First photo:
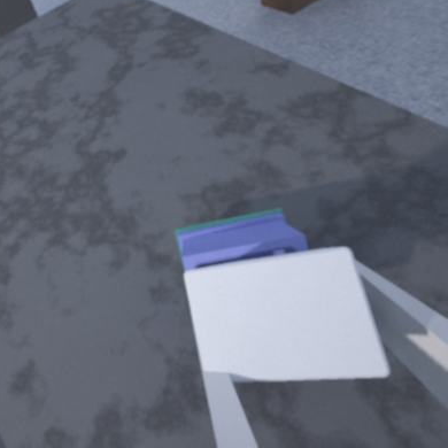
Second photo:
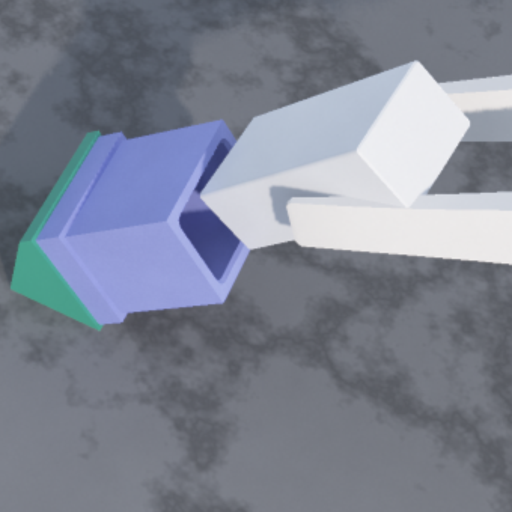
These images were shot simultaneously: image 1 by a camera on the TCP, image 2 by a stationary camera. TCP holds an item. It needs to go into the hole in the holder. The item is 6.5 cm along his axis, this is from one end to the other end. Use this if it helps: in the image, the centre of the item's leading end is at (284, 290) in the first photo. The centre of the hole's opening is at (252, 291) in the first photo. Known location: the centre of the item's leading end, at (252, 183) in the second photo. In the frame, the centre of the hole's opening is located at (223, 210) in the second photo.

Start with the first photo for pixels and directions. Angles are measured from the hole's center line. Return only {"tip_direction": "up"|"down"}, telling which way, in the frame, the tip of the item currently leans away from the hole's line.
{"tip_direction": "down"}
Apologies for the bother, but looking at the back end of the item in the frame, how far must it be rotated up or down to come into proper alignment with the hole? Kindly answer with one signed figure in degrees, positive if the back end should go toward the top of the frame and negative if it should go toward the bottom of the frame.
-10°
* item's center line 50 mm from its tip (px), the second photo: (373, 148)
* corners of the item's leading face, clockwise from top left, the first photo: (228, 264), (326, 249), (348, 319), (243, 328)
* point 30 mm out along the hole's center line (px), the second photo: (312, 196)
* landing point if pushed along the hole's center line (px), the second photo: (233, 186)
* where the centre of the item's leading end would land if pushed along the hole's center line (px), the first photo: (279, 284)
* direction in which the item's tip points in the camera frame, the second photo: [-0.44, 0.08, 0.90]
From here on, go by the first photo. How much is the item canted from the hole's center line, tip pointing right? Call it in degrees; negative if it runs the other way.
13
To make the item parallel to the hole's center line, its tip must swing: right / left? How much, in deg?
left, 13°
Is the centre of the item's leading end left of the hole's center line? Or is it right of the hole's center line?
right
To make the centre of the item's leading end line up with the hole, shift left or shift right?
left
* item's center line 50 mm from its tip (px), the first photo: (278, 308)
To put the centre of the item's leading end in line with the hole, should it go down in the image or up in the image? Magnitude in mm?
down, 3.0 mm
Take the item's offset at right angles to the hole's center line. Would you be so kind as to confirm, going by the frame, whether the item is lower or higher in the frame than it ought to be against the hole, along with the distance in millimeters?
Higher, 3.0 mm
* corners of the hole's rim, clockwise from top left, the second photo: (224, 139), (263, 200), (221, 283), (179, 221)
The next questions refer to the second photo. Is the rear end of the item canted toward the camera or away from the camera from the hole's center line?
toward
